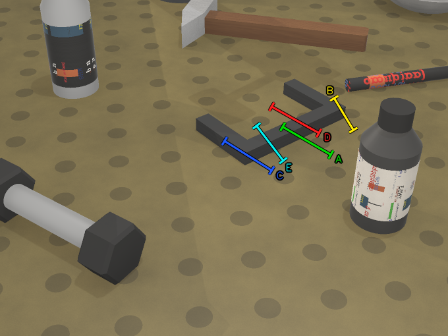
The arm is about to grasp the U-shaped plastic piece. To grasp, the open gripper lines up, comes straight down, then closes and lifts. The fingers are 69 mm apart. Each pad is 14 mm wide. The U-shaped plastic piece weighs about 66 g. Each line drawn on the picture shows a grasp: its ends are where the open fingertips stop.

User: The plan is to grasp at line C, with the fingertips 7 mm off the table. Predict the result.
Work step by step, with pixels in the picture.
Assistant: Open fingertips: [224, 141] and [271, 170]
Way in: a finger hits the U-shaped plastic piece at [227, 131].
Answer: A finger hits the U-shaped plastic piece on the way in.
